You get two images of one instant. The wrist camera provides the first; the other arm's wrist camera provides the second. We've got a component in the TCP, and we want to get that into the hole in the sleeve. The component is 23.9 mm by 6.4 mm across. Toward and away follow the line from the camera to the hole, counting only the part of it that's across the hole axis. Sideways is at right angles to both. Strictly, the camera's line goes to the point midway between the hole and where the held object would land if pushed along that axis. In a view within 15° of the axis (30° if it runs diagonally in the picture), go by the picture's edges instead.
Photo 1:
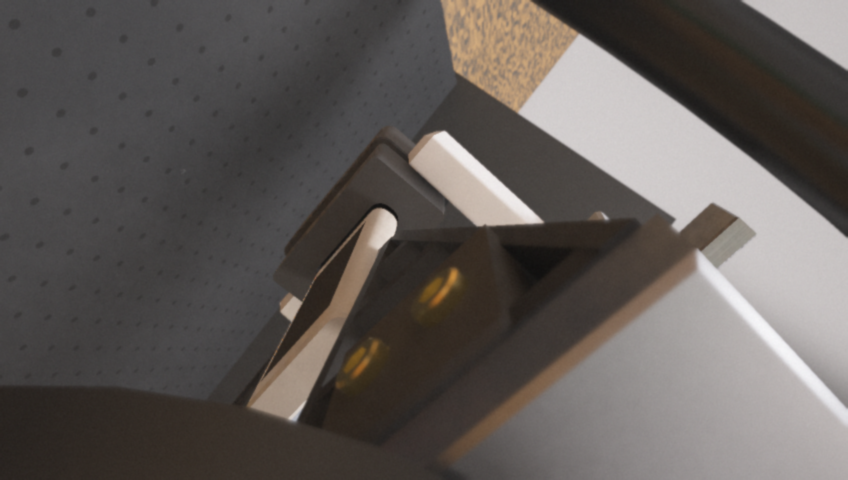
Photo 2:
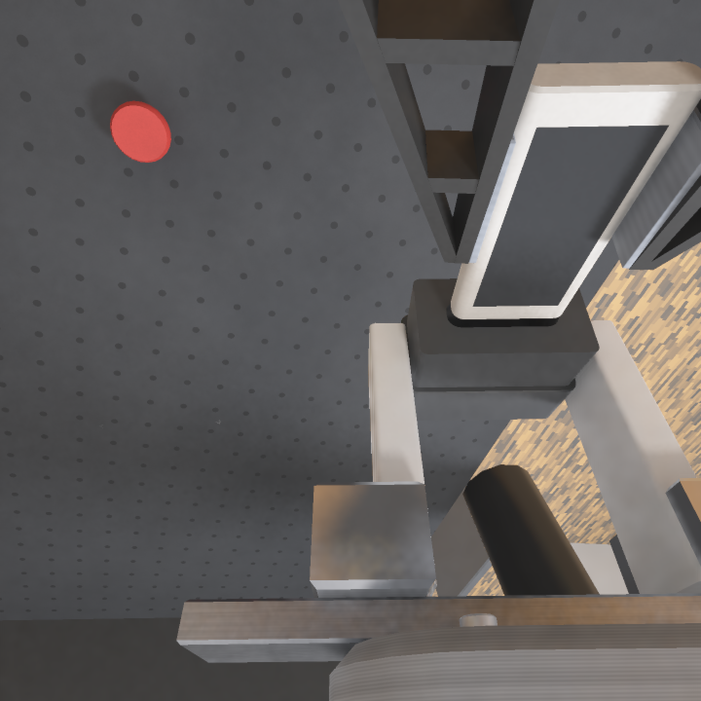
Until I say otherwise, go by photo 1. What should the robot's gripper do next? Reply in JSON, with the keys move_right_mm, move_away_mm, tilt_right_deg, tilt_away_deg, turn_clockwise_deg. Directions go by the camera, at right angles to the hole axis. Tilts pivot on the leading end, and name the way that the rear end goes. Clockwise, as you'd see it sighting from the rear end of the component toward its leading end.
{"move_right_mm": -0.2, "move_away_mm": 0.1, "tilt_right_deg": 0, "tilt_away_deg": 0, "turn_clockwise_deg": 0}
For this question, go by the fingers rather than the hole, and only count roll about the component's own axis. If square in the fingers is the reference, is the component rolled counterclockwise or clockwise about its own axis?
counterclockwise
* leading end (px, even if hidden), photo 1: (355, 251)
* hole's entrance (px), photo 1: (356, 247)
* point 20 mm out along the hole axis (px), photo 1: (340, 284)
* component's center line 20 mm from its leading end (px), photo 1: (339, 289)
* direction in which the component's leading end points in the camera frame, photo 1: [0.04, -0.34, 0.94]
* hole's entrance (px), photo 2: (502, 313)
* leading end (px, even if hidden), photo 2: (505, 308)
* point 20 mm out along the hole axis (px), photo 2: (531, 249)
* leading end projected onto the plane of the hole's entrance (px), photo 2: (502, 314)
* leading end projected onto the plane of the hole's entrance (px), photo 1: (357, 247)
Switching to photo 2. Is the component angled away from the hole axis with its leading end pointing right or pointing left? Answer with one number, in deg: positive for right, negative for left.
0
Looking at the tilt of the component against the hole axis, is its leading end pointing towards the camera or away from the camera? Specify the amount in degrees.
0°
